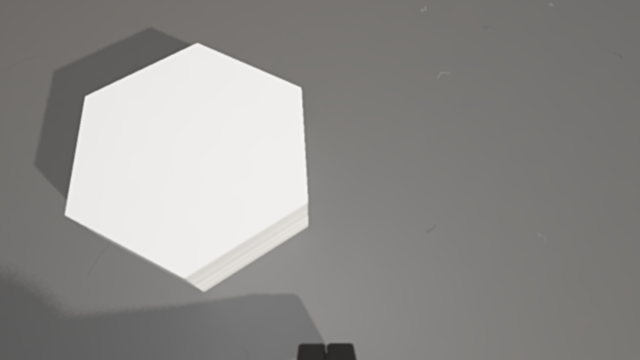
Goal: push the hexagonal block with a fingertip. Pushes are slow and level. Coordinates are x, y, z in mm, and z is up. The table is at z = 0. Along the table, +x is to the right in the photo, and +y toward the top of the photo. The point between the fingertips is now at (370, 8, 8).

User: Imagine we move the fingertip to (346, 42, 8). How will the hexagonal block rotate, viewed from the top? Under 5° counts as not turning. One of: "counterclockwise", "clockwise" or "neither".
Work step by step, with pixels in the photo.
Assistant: The push goes from (325, 358) to (234, 216).
In the photo, it goes mostly up.
The center of mass is at (200, 163).
The push's line passes through the center of mass.
Pushing up, through the center of mass, slides it with almost no turn.
Answer: neither
